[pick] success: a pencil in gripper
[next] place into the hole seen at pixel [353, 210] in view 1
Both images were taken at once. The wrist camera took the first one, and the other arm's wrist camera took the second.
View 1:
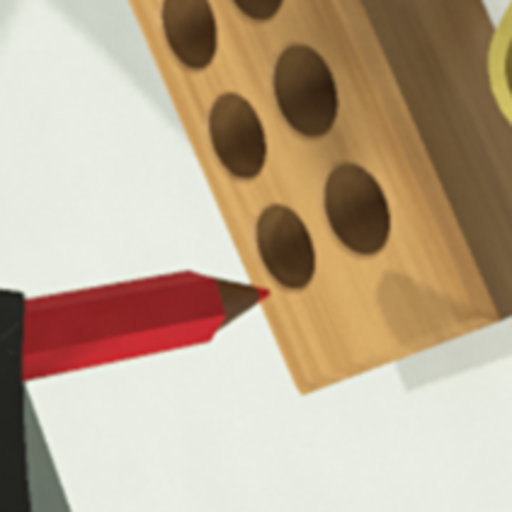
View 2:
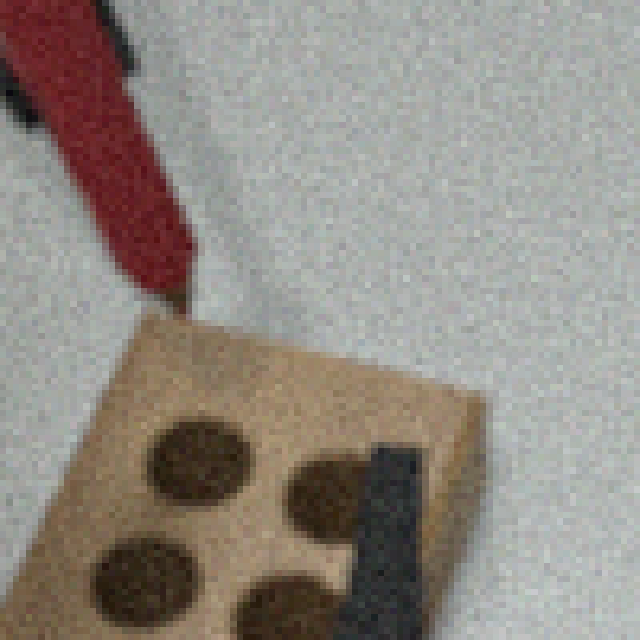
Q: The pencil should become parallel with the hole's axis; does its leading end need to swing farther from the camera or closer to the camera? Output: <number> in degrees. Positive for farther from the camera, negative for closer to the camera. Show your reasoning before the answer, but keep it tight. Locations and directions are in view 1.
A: If it were straight, the pencil would be seen about 53° from end-on
It's seen about 47° from end-on
Its tail end leans 53 - 47 = 6° closer to the camera, so its leading end points farther from the camera
So: -6

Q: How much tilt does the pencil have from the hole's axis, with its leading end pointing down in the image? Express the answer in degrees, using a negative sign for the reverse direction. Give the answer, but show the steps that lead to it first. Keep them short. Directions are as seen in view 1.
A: Leading end at (268, 292)
30 mm back along its center line: (91, 327)
If it were straight, that would be at (87, 365)
The difference has a component of 34.2 px up in the image
At about 8.09 px/mm, that's 34.2 / 8.09 = 4.2 mm
Its tail end leans asin(4.2 / 30) = 8° that way, so its leading end points down in the image
So: 8

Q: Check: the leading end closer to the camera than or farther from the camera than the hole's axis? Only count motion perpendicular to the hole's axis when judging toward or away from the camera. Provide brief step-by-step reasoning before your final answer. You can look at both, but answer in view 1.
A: View 1: leading end at (268, 292), hole at (353, 210)
View 2: leading end at (187, 317), hole at (199, 461)
Let g be the gap along the axis, d the offset away from view 1's camera, and s the offset downward in view 1
s ≈ 6.2 mm
In view 1 it looks 14.2 mm out along the axis: 0.76 g + 0.65 d - 0.01 s = 14.2
In view 2 it looks 17.0 mm out along the axis: 0.57 g - 0.44 d + 0.7 s = 17.0
Solving: g = 20.6 mm, d = -2.1 mm
So: closer

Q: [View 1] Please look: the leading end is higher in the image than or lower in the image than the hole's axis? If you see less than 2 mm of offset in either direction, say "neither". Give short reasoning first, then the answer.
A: Leading end at (268, 292), hole at (353, 210)
Gap along the axis ≈ 20.6 mm
Pushed straight in, it lands at (378, 248)
Its miss has a component of 44.1 px down in the image
Scale that way ≈ 7.14 px/mm
Offset = 44.1 / 7.14 = 6.2 mm
So: lower
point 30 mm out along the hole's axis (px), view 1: (188, 273)
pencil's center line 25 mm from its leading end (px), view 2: (127, 194)
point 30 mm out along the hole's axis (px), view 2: (174, 312)
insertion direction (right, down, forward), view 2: [-0.02, 0.52, 0.85]
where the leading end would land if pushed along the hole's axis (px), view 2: (203, 418)

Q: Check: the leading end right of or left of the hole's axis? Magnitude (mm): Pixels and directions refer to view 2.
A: 1.4 mm right

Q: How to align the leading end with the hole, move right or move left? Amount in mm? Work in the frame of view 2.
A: 1.4 mm left
